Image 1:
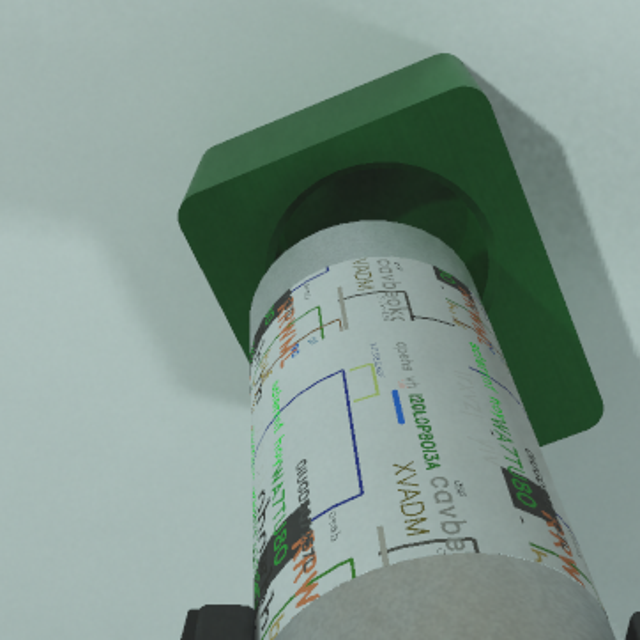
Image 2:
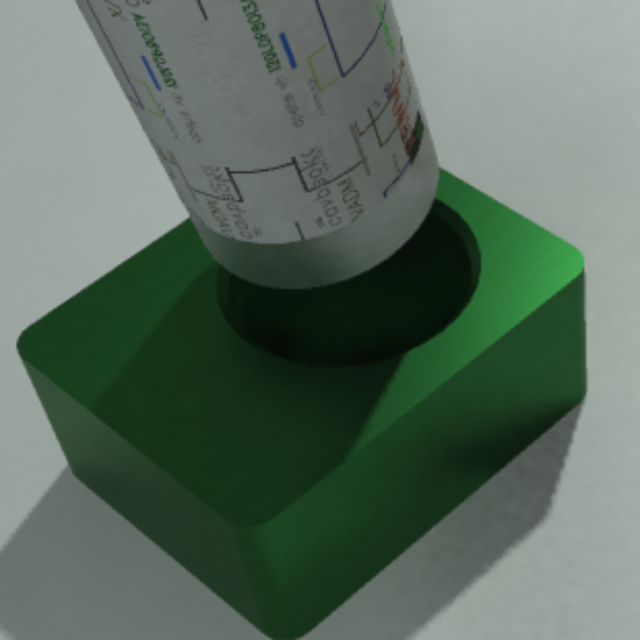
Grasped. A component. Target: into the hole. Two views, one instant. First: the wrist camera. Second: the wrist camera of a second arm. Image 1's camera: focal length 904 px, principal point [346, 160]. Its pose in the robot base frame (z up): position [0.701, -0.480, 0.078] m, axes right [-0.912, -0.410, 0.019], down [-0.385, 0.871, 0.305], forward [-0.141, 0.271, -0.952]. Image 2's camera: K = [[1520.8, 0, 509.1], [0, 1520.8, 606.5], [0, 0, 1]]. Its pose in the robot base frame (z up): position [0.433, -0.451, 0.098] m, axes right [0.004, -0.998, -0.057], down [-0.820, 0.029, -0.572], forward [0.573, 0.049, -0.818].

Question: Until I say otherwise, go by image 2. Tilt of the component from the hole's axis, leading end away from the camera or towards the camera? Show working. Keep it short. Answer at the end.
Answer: Leading end at [319, 195]
30 mm back along its center line: [270, 75]
If it were straight, that would be at [291, 56]
The difference has a component of 12.8 px towards the camera
At about 3.54 px/mm, that's 12.8 / 3.54 = 3.6 mm
Its rear end leans asin(3.6 / 30) = 7° that way, so its leading end points away from the camera
Answer: away

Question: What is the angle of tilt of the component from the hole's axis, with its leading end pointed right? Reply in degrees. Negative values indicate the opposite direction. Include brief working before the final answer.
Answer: Leading end at [319, 195]
30 mm back along its center line: [270, 75]
If it were straight, that would be at [291, 56]
The difference has a component of 24.4 px left
At about 5.88 px/mm, that's 24.4 / 5.88 = 4.1 mm
Its rear end leans asin(4.1 / 30) = 8° that way, so its leading end points right
Answer: 8

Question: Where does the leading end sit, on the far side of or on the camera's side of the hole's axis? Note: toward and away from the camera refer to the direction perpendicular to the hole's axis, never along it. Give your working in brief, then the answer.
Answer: Image 2: leading end at [319, 195], hole at [348, 270]
Image 1: leading end at [363, 313], hole at [382, 273]
Let g be the gap along the axis, d the offset away from image 2's camera, and s the offset to the right in image 2
s ≈ -2.7 mm
In image 2 it looks 14.3 mm out along the axis: 0.75 g + 0.67 d = 14.3
In image 1 it looks -4.9 mm across the axis (right is positive): -0.94 d + 0.35 s = -4.9
Solving: g = 15.3 mm, d = 4.2 mm
Answer: far side
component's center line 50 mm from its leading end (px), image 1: [402, 506]
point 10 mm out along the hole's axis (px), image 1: [385, 293]
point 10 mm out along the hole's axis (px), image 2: [340, 230]
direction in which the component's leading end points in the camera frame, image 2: [0.17, 0.44, 0.88]
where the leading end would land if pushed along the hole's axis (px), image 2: [332, 257]
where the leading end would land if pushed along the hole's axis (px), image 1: [360, 280]
